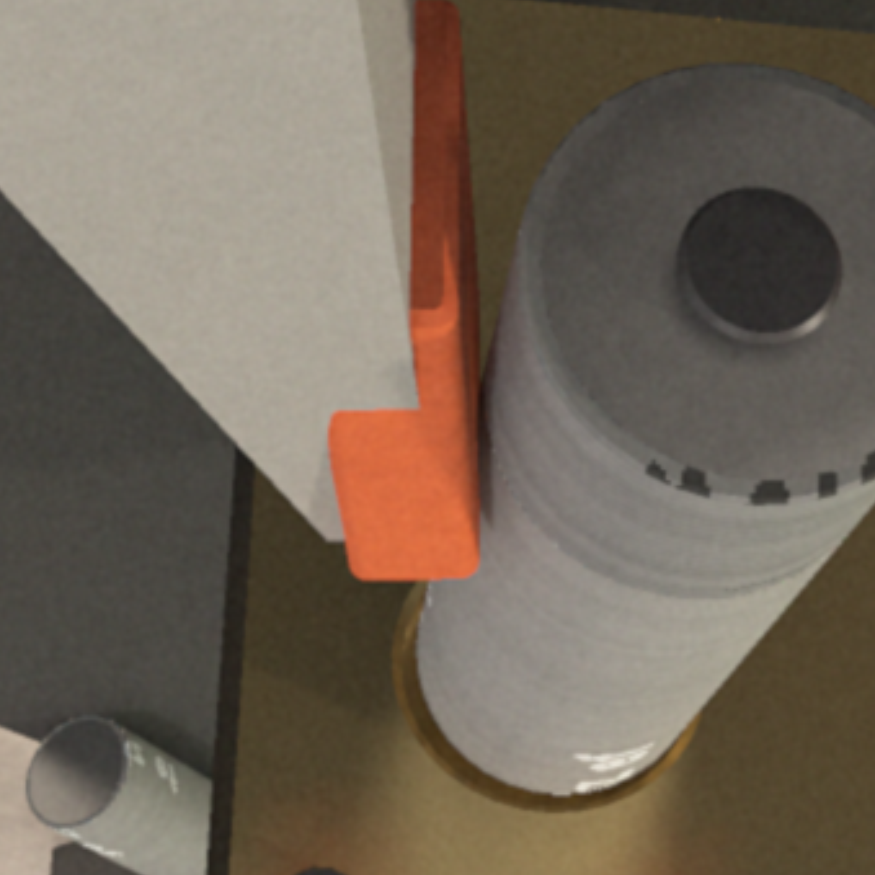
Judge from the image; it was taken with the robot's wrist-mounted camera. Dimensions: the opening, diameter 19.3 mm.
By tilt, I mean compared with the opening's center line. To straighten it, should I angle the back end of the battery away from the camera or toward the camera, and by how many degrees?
Away from the camera, 10 degrees
